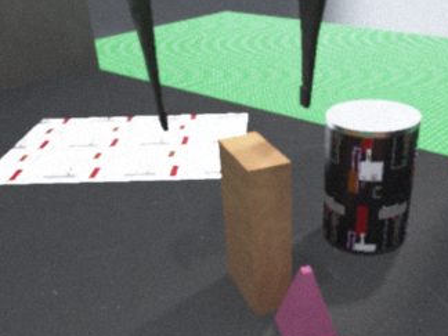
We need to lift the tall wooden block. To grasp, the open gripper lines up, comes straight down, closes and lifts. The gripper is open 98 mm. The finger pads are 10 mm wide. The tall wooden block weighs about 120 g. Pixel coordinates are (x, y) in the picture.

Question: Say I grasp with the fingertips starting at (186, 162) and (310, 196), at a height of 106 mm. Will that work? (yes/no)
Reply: no
